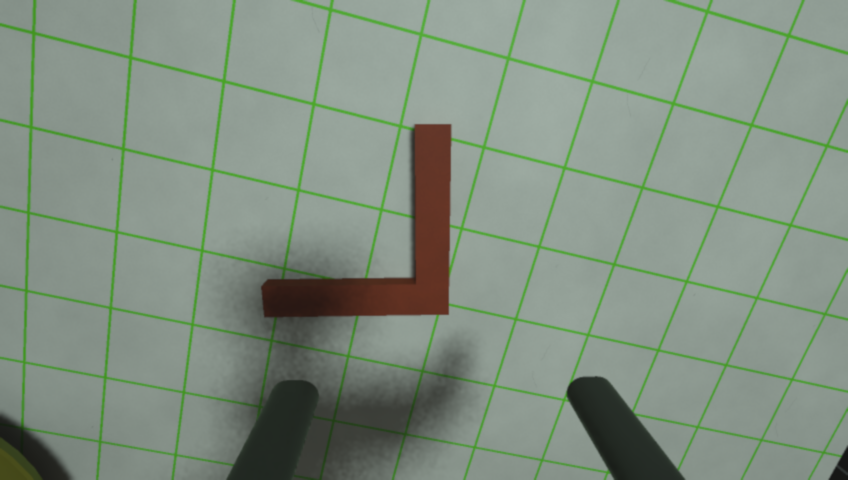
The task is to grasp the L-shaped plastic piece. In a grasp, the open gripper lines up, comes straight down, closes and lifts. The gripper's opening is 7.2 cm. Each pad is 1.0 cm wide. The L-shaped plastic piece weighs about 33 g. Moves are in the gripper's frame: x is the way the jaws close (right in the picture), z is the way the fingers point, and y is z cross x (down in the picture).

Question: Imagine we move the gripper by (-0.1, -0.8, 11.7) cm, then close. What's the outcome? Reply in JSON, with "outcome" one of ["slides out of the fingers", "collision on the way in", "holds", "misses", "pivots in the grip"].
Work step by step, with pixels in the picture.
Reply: Open fingertips: (359, 252) and (491, 252)
Their height above the table: 0.4 cm
Way in: clear.
The fingers overlap it by 0.8 cm from their tips.
Width at the pads: 1.7 cm
Once gripped, the pads press on it head-on.
Weight: about 33 g
Center of mass: (390, 256), 2.2 cm horizontally from the middle of where it's gripped
The pads can hold that.
Answer: {"outcome": "holds"}

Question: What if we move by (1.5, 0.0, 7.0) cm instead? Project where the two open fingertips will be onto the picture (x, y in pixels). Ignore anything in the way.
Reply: (385, 299) and (545, 298)

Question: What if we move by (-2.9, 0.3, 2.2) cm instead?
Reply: (246, 363) and (459, 360)

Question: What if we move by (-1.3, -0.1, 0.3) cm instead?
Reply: (277, 385) and (518, 382)

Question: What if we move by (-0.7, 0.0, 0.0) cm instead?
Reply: (295, 392) and (540, 389)
